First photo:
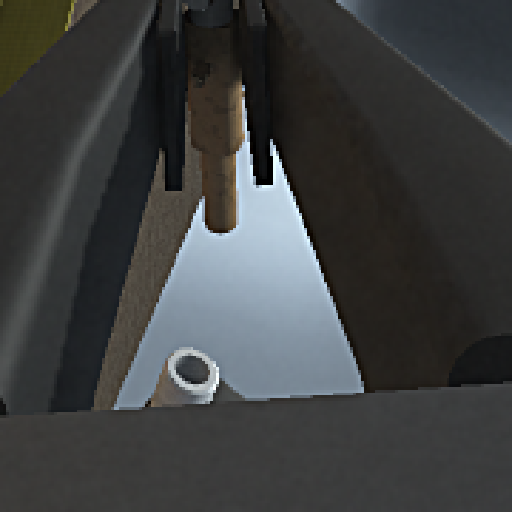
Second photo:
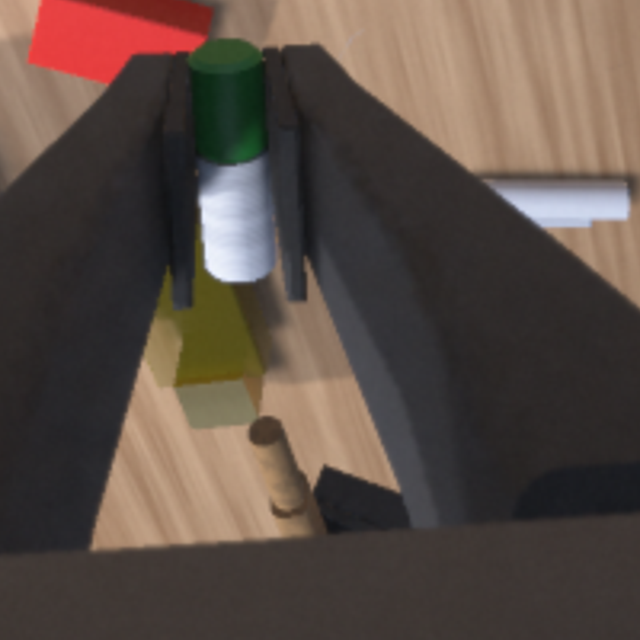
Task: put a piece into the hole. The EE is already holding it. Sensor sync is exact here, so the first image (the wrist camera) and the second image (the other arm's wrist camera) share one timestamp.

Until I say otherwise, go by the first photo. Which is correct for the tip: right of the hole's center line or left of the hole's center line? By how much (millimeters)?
4 mm left
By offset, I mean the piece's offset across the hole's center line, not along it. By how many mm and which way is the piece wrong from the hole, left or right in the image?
4 mm left
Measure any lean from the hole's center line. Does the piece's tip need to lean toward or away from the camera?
It needs to lean toward the camera.
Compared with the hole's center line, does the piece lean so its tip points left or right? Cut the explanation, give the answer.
Right
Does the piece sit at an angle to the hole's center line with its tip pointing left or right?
Right
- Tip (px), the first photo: (221, 222)
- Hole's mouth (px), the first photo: (192, 369)
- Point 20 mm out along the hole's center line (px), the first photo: (229, 273)
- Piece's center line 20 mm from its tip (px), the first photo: (215, 113)
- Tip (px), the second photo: (265, 431)
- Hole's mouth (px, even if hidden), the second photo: (241, 263)
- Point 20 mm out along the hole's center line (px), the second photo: (252, 396)
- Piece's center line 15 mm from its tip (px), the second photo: (288, 492)
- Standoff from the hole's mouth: 29 mm
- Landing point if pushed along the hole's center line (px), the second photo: (250, 246)
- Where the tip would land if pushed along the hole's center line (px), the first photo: (169, 362)
